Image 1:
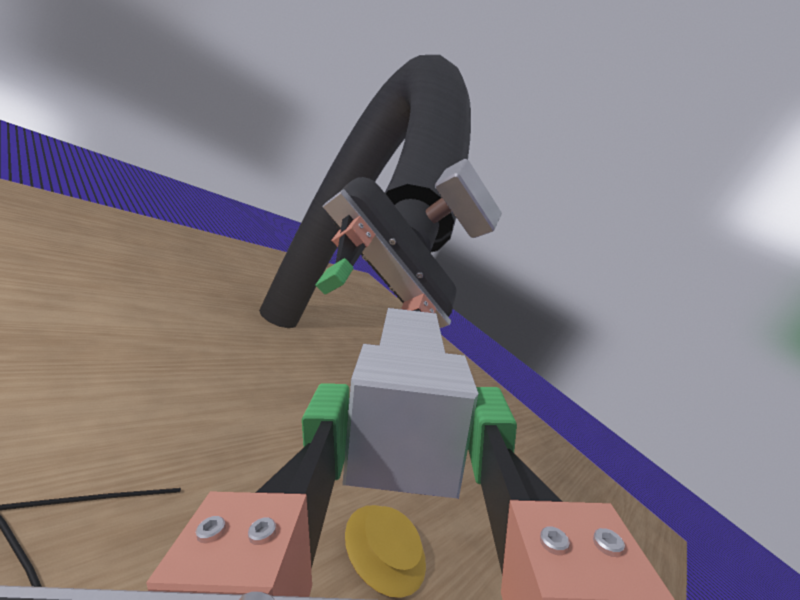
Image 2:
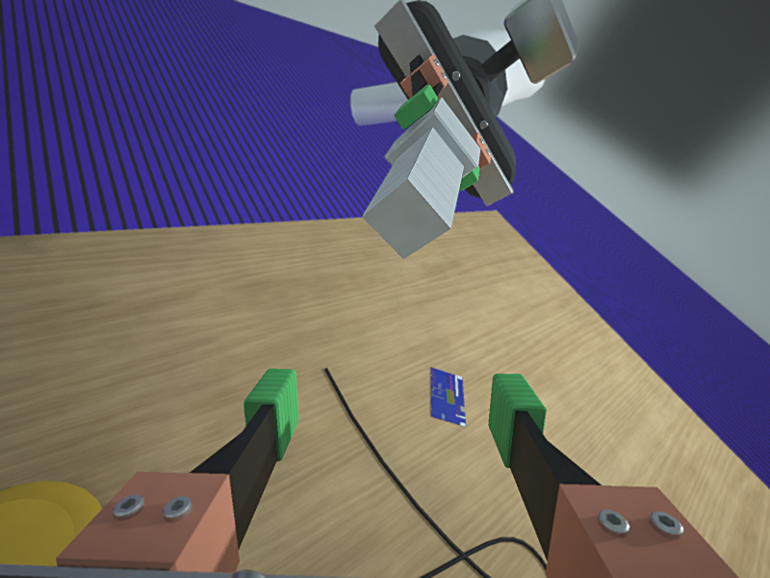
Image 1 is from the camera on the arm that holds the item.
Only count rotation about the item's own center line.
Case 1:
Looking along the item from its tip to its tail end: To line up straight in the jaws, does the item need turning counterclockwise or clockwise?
clockwise

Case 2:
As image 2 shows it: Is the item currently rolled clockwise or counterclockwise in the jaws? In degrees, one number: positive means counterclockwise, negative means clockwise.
6
